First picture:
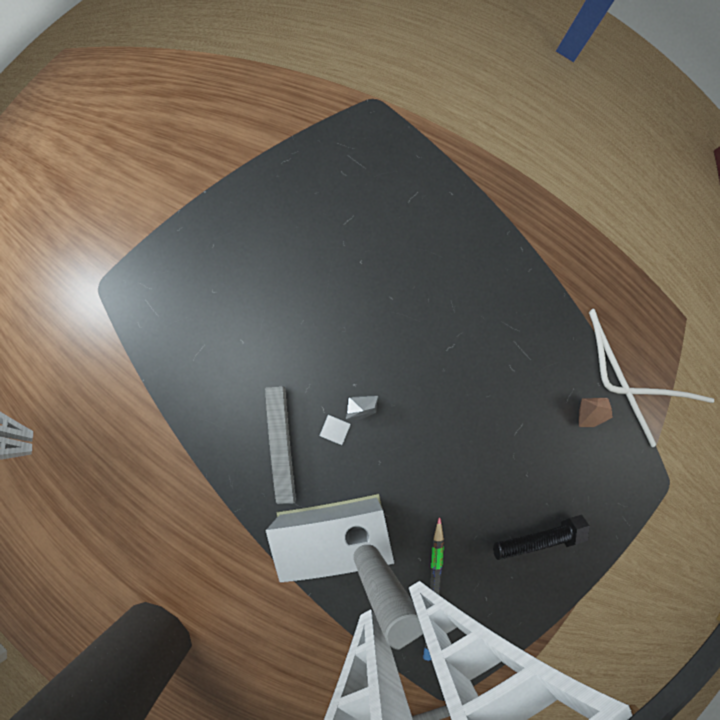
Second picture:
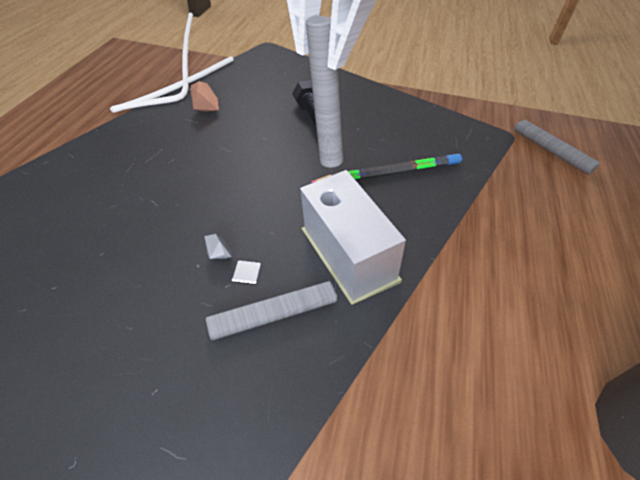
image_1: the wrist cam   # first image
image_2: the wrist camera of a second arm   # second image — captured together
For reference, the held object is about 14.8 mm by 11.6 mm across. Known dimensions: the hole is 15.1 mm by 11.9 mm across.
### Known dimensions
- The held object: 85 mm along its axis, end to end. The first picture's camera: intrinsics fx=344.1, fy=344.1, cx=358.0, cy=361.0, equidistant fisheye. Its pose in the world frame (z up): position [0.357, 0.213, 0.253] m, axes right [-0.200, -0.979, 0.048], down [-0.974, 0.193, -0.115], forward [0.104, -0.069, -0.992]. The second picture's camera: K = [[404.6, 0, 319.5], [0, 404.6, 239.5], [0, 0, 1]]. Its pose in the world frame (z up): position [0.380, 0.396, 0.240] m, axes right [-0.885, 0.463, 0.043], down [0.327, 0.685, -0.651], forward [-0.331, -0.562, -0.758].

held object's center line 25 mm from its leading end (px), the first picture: (374, 572)
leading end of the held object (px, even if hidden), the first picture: (366, 556)
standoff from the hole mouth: 28.5 mm
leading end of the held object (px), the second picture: (331, 161)
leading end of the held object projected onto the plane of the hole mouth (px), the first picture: (364, 540)
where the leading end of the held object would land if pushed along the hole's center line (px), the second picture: (332, 192)
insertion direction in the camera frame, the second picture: [0.04, 0.62, 0.79]
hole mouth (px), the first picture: (356, 537)

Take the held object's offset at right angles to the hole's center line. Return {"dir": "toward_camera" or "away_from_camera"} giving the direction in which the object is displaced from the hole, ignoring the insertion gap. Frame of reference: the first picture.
{"dir": "away_from_camera"}

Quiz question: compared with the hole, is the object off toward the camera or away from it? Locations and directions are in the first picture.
Away from it
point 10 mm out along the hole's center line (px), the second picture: (331, 187)
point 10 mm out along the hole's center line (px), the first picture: (357, 542)

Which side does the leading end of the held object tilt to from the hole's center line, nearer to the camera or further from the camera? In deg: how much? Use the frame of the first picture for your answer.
further, 0.5 degrees
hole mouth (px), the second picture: (331, 197)

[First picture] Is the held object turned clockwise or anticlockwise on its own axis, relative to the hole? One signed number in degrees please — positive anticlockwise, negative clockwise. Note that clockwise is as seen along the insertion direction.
22.5

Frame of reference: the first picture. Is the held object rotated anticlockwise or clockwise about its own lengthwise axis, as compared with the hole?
anticlockwise

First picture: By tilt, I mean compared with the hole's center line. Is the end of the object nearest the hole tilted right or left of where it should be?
left
